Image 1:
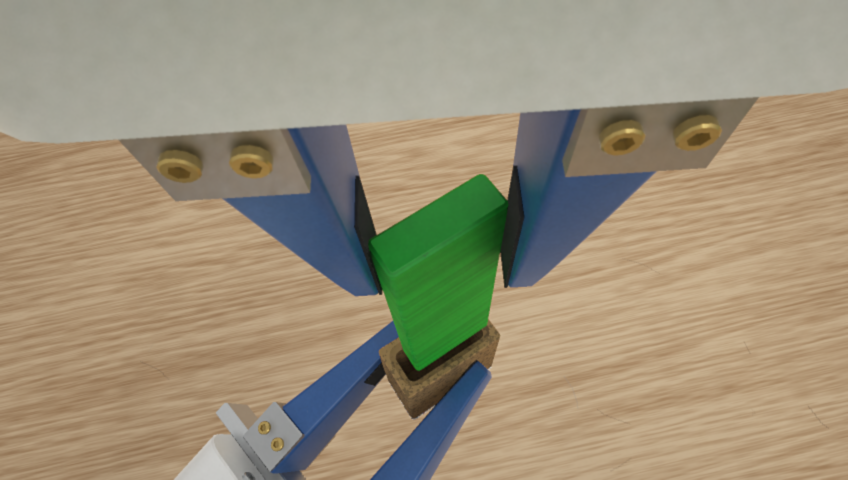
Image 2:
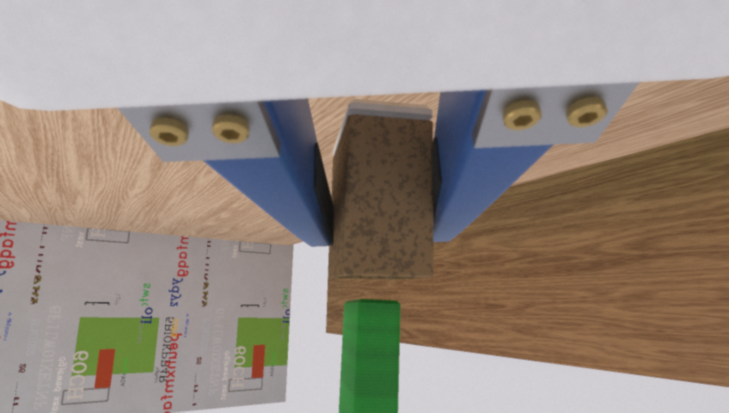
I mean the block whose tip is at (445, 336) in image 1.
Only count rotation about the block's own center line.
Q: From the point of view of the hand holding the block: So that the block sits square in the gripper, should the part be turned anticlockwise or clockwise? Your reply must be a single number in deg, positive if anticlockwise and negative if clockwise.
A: -31
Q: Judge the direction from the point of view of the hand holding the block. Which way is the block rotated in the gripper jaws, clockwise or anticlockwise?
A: anticlockwise
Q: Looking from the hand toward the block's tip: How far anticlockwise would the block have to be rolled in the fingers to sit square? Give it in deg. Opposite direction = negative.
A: -31
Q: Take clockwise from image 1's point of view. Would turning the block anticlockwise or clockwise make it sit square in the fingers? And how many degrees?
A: 31° clockwise
